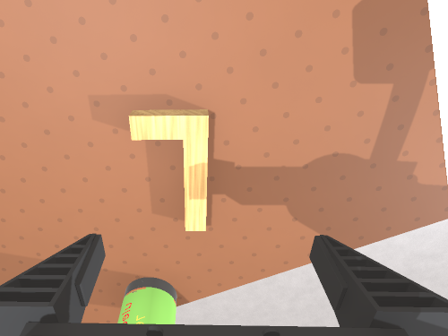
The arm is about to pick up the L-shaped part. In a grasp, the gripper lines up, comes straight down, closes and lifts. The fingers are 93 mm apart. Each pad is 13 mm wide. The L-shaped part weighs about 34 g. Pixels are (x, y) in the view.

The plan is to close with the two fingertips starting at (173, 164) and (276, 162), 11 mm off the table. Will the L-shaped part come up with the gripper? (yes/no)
yes
